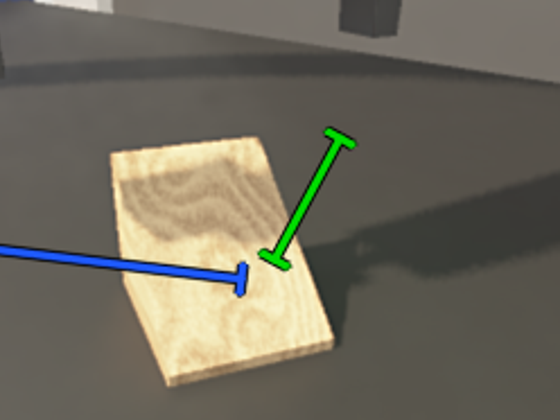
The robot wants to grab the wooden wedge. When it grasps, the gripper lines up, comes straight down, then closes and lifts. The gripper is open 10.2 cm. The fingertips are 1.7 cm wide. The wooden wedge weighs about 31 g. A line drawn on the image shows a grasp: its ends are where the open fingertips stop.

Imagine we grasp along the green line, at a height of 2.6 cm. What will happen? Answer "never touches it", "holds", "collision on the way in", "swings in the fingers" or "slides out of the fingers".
slides out of the fingers
